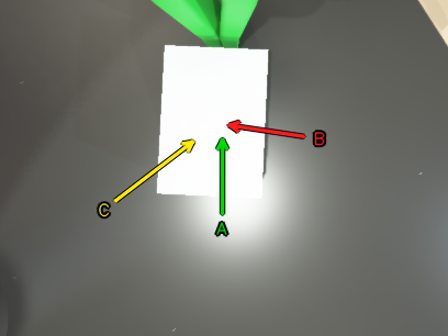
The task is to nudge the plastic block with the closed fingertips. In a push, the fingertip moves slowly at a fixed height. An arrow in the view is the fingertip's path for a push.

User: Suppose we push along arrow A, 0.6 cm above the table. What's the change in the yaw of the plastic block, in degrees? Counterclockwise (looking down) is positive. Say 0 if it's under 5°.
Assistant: 0

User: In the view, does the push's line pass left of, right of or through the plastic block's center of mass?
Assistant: Through it

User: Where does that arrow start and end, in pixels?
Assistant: From (222, 213) to (222, 139)
